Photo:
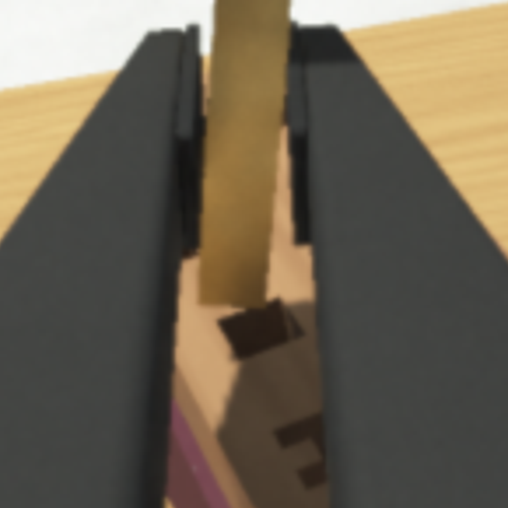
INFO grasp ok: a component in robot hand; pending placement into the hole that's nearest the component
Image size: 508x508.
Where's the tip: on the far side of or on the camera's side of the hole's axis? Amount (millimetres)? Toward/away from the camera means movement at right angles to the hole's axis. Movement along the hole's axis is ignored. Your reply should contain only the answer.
0.7 mm to the camera's side

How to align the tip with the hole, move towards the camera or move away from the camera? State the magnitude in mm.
0.7 mm away

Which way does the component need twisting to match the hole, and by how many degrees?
Counterclockwise, 20.0°

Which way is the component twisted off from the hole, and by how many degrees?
Clockwise, 20.0°

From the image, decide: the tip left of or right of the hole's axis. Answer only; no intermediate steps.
left

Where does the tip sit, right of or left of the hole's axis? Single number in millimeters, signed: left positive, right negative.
2.2

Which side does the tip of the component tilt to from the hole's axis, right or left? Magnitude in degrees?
13.7 degrees left

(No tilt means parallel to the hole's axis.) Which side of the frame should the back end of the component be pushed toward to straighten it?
Left

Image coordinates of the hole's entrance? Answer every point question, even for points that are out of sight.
(259, 327)

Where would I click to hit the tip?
(231, 288)

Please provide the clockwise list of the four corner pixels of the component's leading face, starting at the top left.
(198, 266), (264, 269), (265, 310), (196, 307)

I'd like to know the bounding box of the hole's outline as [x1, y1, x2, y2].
[214, 295, 306, 361]

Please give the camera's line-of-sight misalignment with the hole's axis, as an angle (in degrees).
49.9

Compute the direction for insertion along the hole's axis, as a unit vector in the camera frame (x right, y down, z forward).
[0.17, 0.88, 0.44]

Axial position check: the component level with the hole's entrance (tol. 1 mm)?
no

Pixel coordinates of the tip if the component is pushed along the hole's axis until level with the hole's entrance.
(242, 335)
